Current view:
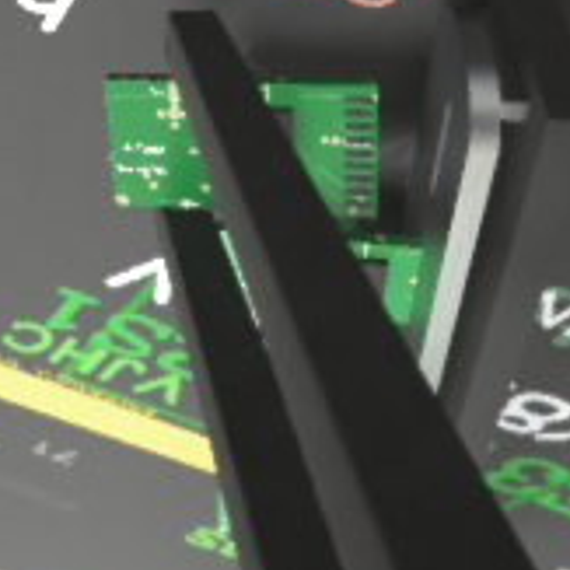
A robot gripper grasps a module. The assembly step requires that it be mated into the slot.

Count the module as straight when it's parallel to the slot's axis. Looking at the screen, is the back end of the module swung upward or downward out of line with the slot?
downward
